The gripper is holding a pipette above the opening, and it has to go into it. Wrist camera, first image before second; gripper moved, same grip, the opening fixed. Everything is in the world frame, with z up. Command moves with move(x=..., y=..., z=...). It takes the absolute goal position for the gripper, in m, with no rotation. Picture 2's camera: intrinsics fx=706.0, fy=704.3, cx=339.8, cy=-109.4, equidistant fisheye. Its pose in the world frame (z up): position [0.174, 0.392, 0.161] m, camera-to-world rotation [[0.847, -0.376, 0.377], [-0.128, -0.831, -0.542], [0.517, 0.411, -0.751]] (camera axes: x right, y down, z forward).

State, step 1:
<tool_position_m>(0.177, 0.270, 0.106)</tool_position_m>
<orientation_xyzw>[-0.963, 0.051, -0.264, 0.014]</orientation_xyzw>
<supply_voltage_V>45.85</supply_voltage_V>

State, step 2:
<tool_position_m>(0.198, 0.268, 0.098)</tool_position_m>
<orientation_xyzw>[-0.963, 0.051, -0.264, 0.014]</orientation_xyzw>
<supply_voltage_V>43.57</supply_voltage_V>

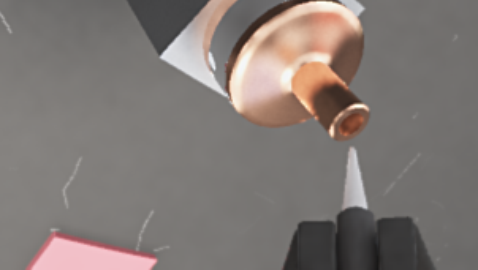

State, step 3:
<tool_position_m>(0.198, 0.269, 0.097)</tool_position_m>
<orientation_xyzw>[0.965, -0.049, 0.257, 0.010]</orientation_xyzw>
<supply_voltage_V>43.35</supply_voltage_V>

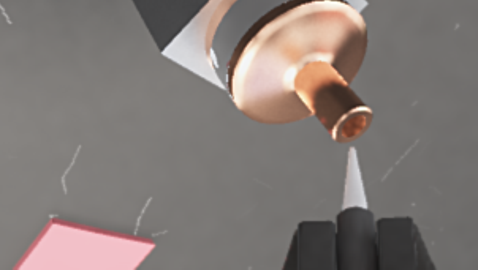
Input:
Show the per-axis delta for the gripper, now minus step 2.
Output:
(0.000, 0.001, -0.001)
